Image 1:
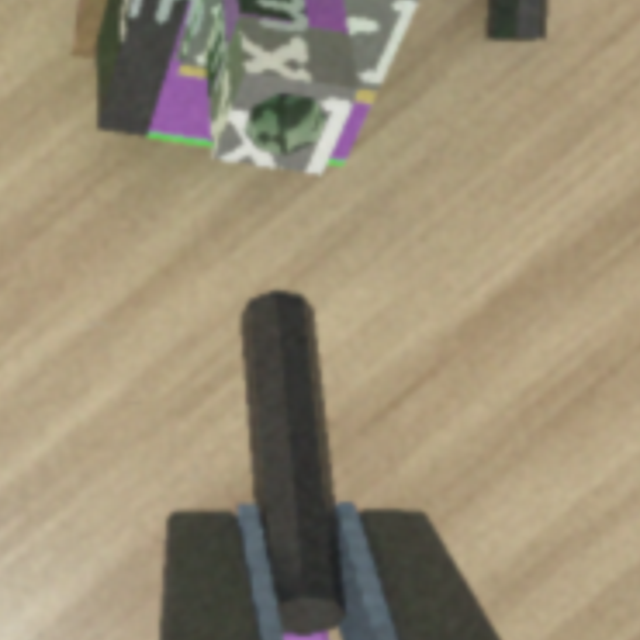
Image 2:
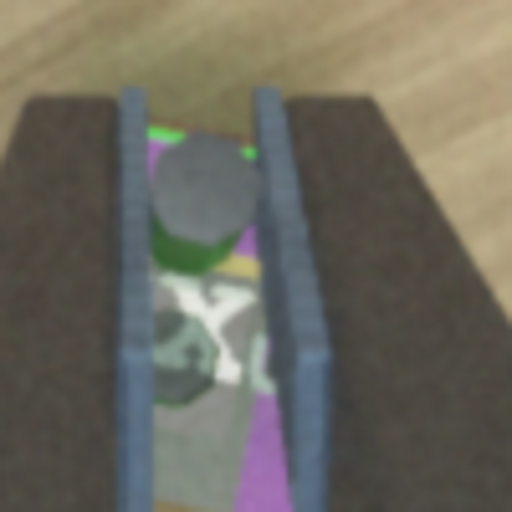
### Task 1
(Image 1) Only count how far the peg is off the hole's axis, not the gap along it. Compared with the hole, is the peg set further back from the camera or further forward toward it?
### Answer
Further back
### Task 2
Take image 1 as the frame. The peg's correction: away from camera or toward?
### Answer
Toward the camera.
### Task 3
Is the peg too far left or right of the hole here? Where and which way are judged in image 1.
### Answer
left
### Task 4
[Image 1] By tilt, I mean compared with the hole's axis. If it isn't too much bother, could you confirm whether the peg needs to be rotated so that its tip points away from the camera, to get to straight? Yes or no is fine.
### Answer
Yes
